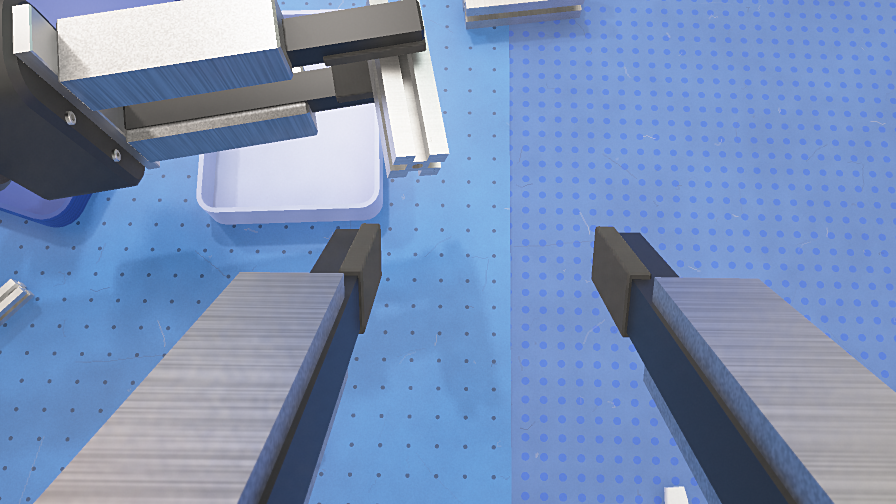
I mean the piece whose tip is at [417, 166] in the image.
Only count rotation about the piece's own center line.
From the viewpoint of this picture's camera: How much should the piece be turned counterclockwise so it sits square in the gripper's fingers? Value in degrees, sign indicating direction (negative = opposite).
+14.4
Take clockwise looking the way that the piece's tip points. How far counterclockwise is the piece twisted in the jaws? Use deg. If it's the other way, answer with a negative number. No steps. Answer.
+14.4
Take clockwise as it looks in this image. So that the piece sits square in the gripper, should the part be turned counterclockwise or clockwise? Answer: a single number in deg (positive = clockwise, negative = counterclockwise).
-14.4
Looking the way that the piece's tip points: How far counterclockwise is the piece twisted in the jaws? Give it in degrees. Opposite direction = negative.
+14.4
